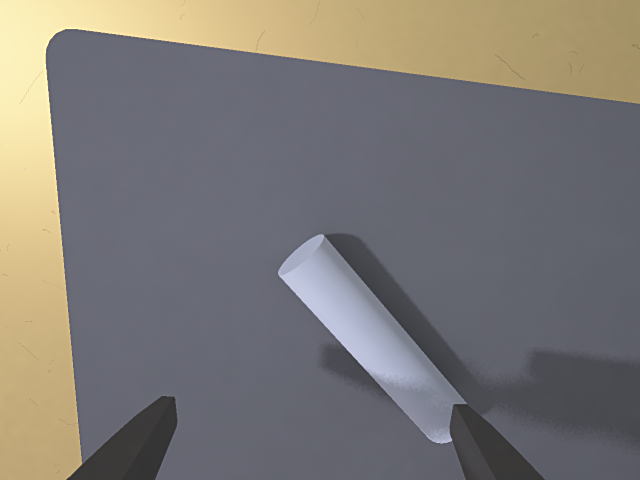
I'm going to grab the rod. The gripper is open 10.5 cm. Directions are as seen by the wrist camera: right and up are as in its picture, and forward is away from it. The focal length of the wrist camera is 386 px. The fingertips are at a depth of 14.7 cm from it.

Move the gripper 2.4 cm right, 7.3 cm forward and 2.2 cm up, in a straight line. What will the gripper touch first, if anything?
The table

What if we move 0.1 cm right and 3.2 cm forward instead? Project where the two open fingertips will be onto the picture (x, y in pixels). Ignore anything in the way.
(203, 379) and (429, 385)

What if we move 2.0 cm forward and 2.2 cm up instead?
(193, 339) and (435, 345)
